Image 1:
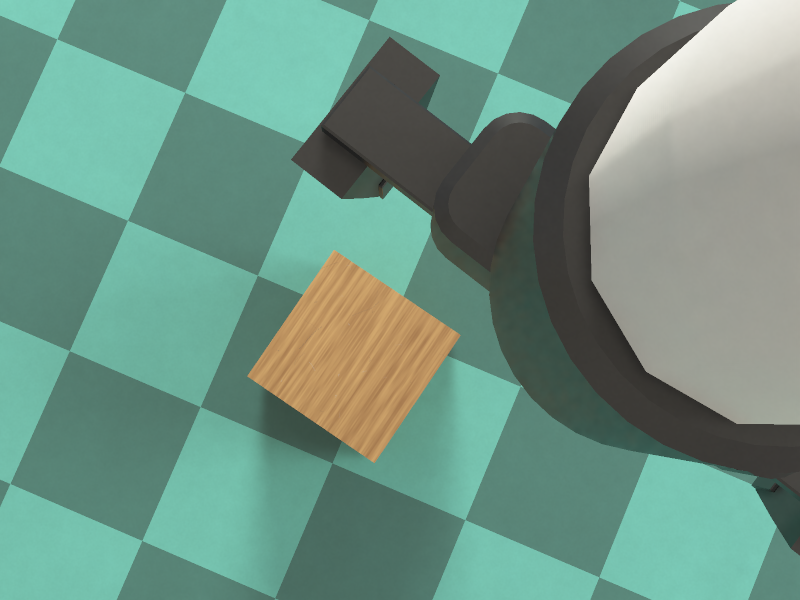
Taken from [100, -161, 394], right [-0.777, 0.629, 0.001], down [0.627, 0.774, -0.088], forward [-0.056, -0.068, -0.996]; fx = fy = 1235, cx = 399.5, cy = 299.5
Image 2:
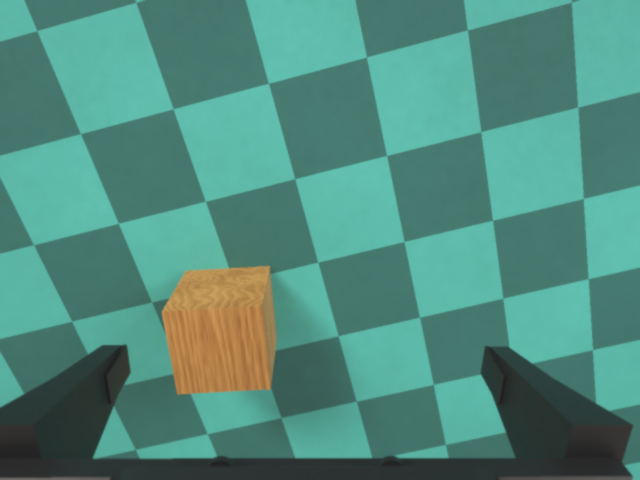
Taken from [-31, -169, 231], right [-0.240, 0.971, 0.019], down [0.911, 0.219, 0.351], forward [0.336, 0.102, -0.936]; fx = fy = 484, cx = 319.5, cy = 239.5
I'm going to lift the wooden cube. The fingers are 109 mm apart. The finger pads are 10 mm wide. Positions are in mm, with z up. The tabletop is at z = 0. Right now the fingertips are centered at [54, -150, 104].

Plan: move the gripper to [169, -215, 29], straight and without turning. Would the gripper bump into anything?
No

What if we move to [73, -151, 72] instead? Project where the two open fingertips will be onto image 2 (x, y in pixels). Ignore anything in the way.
[150, 350] and [434, 351]

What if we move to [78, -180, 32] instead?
[112, 297] and [351, 299]

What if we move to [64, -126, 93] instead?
[208, 376] and [525, 377]

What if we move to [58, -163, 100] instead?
[89, 353] and [434, 354]

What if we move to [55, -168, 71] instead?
[111, 298] and [407, 300]

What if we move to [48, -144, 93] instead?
[162, 327] and [495, 329]
